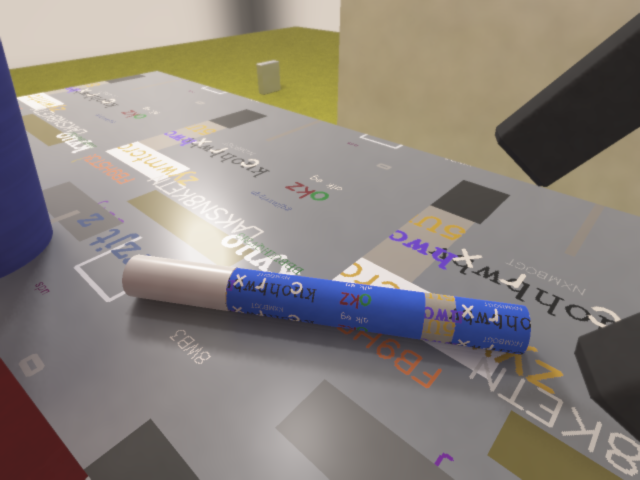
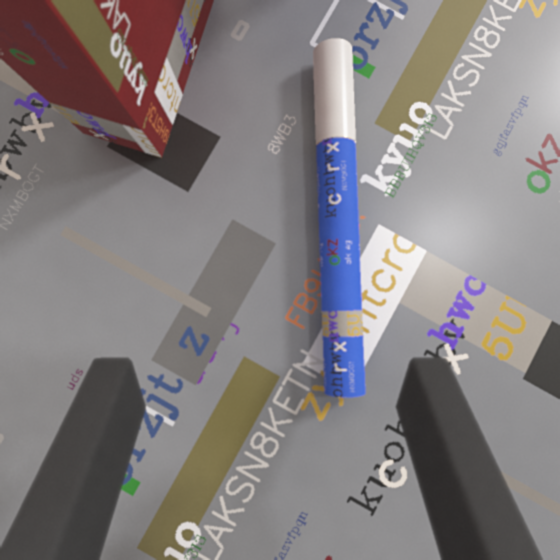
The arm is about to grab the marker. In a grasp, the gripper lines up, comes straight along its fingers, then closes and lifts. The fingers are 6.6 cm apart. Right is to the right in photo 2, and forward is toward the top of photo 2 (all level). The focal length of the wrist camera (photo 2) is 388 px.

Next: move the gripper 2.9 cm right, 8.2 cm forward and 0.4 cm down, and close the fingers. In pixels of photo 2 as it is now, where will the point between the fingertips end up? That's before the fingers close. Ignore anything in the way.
[376, 81]

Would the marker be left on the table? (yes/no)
yes

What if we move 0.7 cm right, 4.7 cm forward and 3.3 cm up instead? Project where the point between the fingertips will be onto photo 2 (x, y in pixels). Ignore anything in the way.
[312, 147]

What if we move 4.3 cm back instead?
[271, 557]

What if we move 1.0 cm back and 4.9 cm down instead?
[271, 383]
